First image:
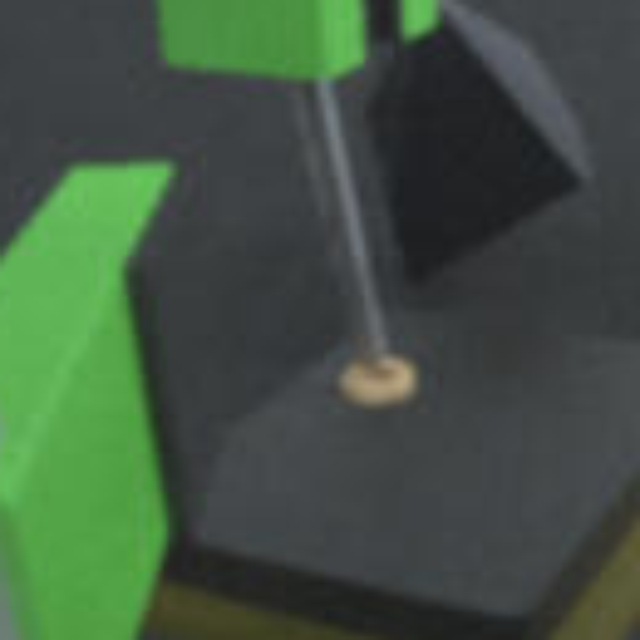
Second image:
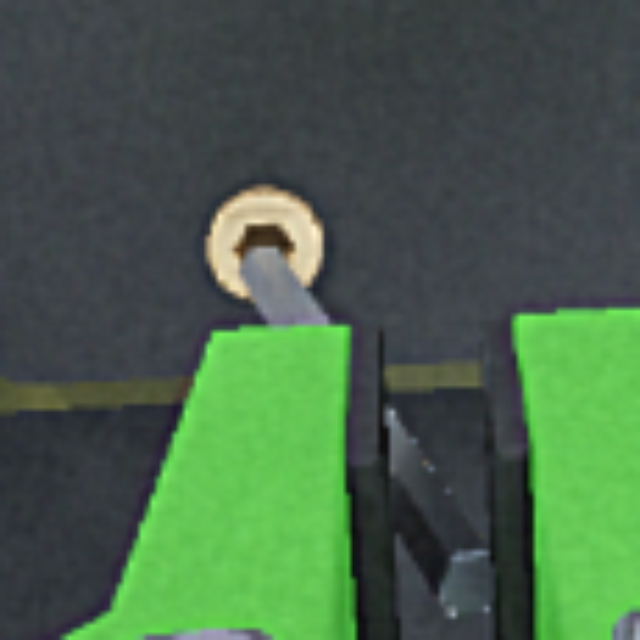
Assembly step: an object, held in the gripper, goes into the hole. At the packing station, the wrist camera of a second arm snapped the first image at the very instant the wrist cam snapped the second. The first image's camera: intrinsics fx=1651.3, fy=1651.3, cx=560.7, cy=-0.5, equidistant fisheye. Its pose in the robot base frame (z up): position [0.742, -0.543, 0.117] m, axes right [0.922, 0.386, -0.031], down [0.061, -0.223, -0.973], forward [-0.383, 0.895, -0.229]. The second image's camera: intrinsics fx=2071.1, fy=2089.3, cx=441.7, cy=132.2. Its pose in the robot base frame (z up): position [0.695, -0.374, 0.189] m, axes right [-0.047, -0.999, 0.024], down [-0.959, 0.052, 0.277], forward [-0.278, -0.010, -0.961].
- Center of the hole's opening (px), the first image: (378, 373)
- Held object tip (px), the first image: (371, 359)
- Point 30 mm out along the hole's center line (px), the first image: (363, 175)
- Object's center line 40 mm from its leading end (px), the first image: (318, 122)
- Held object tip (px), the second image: (263, 268)
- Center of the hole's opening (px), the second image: (264, 250)
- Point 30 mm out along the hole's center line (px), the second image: (241, 383)
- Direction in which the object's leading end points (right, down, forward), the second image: [-0.28, -0.24, 0.93]
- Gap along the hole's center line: 0.002 m
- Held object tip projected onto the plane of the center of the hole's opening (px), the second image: (264, 261)
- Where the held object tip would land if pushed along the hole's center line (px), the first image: (372, 371)
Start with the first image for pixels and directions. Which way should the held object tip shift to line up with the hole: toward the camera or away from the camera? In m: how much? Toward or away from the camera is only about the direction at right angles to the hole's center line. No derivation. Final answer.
Toward, 0.001 m
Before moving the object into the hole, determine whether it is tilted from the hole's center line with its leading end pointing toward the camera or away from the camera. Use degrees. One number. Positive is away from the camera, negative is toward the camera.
13
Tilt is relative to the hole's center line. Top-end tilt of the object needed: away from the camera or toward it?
The top end needs tilting 13° away from the camera.
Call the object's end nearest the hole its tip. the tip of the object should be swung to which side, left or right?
left
